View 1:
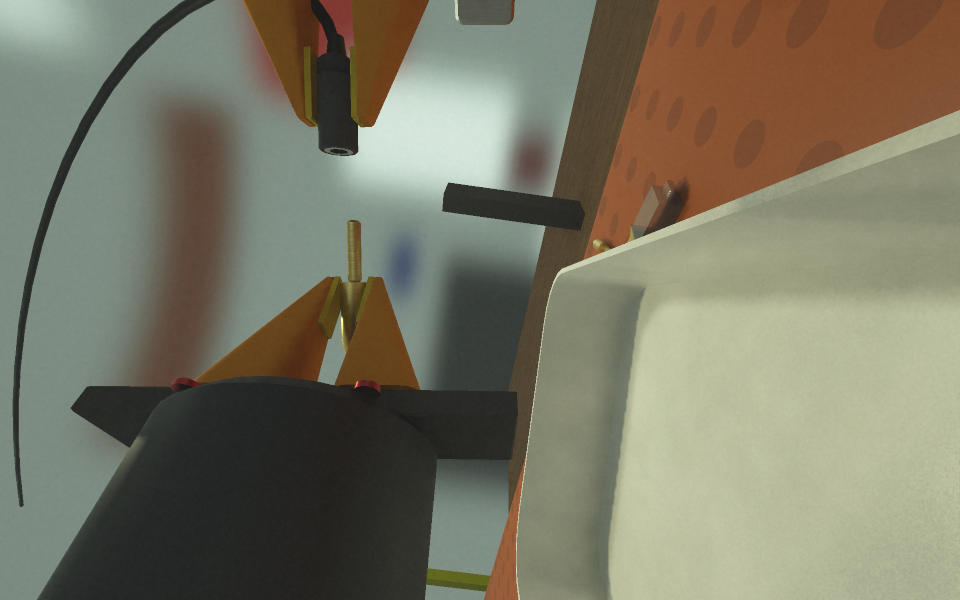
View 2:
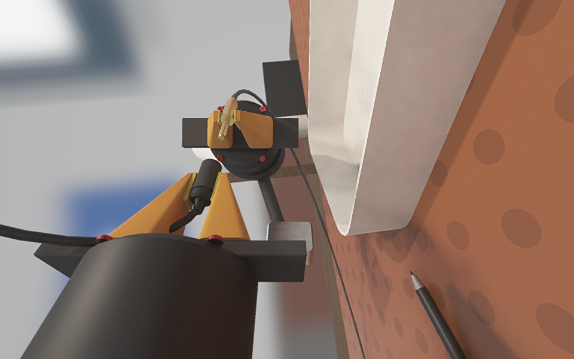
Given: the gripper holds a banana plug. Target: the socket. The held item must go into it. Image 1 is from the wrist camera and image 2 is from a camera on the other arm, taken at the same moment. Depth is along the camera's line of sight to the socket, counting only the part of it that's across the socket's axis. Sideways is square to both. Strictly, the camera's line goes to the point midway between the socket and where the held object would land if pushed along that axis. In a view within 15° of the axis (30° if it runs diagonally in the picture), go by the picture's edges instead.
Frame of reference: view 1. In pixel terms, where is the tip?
(353, 220)

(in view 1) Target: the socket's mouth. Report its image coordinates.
(338, 151)

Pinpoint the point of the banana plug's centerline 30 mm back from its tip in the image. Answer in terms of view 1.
(355, 322)

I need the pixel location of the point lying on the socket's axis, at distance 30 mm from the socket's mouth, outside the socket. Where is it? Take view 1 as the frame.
(341, 259)

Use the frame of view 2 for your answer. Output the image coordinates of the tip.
(221, 137)

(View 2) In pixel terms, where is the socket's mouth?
(212, 165)

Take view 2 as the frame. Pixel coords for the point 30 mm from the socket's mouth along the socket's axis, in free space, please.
(222, 132)

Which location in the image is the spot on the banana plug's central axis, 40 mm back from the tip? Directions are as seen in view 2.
(232, 102)

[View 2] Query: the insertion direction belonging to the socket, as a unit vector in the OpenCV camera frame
[0.00, 0.72, -0.69]

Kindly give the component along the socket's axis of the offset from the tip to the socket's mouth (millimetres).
18.5 mm

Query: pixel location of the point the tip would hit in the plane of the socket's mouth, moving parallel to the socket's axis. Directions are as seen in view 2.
(214, 159)

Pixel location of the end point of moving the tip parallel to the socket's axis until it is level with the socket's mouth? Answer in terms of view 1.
(352, 155)

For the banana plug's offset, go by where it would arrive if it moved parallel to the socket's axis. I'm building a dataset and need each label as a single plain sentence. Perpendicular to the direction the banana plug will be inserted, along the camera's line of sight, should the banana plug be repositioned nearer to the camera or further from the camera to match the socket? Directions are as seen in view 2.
It should be repositioned further from the camera.

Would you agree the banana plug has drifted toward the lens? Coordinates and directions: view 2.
Yes
